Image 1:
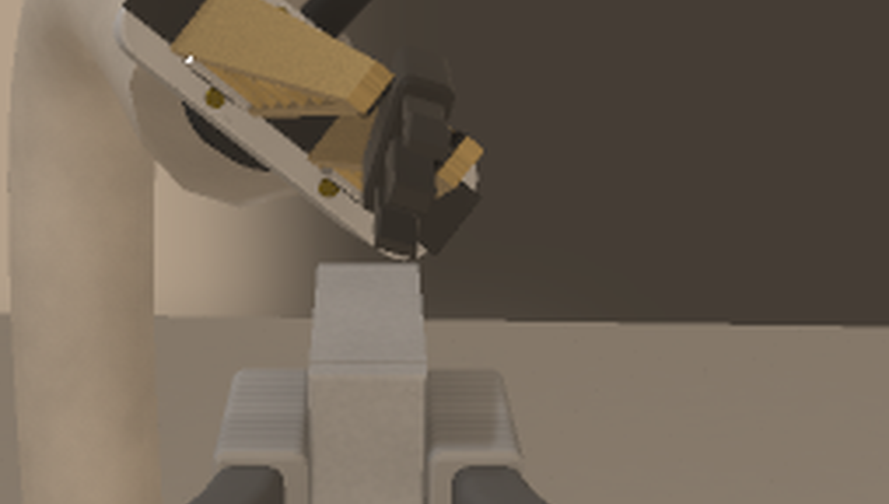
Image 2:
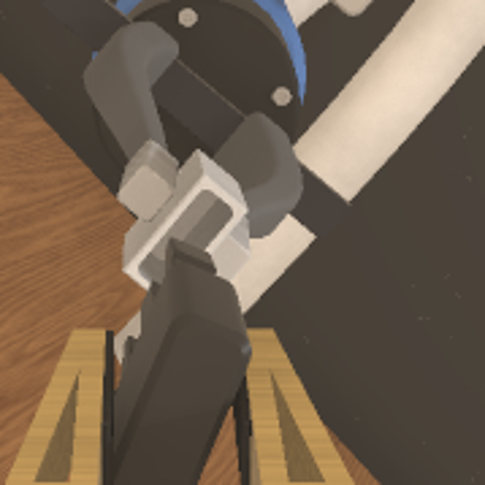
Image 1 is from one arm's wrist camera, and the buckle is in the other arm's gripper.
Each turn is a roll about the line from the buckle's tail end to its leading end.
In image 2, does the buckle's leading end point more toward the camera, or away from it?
away
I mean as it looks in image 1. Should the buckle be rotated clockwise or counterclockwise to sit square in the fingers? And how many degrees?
clockwise, 23°
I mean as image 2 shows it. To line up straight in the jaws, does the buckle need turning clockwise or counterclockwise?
counterclockwise
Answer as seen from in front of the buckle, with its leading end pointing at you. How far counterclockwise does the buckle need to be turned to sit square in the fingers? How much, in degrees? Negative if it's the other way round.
-23
